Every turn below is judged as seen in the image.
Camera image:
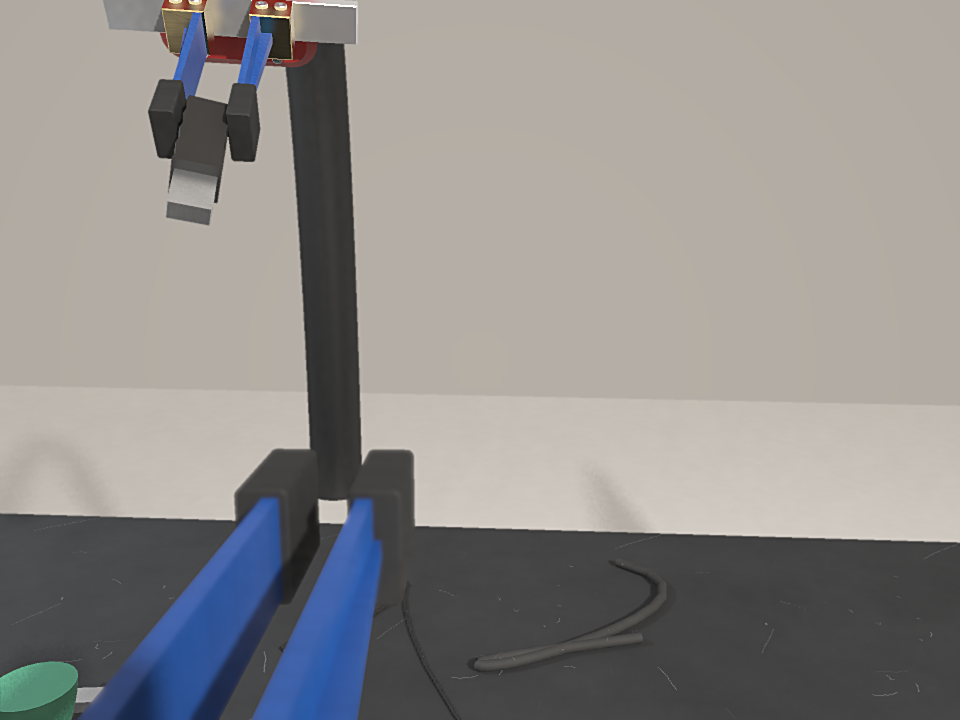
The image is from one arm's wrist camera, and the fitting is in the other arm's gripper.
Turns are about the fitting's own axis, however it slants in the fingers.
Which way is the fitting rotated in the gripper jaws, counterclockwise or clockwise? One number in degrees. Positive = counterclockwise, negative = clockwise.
-13
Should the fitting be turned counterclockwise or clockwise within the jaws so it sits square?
Counterclockwise
